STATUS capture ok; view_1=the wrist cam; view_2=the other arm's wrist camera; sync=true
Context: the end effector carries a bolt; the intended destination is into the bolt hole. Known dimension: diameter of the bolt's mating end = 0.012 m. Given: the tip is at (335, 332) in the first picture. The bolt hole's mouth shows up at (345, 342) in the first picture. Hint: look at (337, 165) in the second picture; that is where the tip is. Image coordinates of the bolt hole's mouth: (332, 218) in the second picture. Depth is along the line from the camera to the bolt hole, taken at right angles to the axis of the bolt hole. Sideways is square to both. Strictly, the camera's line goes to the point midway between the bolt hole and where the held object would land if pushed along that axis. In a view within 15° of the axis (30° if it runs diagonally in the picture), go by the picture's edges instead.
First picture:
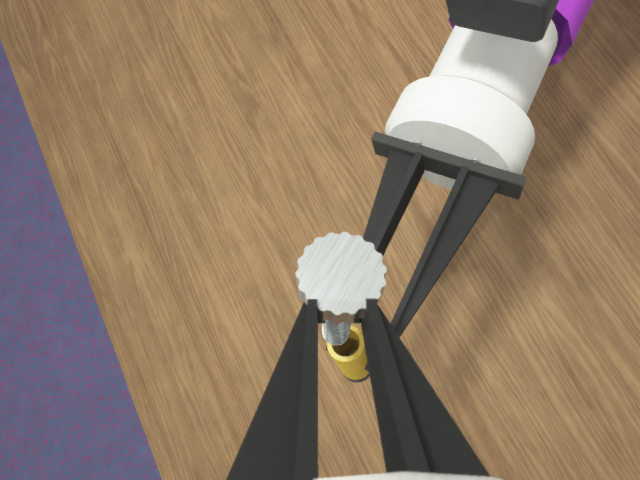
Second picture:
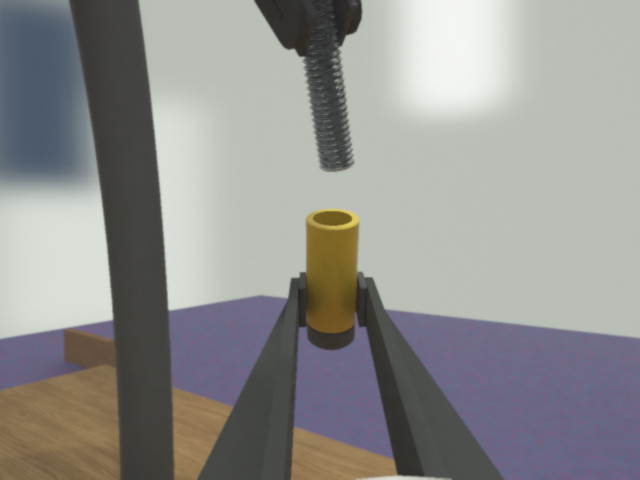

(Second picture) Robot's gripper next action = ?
Swing the bolt's tail end 8.8° right and 5.5° away from the camera, pivoting on its tip. Move the bolt 0.13 cm left and 0.15 cm towards the camera. Then push it straight in.
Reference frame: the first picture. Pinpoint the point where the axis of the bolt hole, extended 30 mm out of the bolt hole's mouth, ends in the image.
(335, 322)
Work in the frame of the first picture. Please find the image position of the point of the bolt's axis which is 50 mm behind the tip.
(339, 289)
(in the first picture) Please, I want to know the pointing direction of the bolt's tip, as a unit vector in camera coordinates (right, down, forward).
[0.00, 0.47, 0.88]
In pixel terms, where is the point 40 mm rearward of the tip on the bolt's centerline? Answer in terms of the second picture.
(318, 32)
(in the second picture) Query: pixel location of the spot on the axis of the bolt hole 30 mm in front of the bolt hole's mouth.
(334, 128)
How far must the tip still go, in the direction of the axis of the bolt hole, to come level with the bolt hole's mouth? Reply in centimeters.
1.78 cm
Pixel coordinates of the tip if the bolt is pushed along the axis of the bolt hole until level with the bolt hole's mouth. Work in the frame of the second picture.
(336, 216)
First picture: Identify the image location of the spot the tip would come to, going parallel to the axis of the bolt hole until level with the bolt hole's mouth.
(341, 343)
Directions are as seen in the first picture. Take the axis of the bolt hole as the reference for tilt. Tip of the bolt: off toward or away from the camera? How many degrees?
Away, 4.5°
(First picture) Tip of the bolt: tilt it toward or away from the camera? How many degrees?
Toward, 4.5°
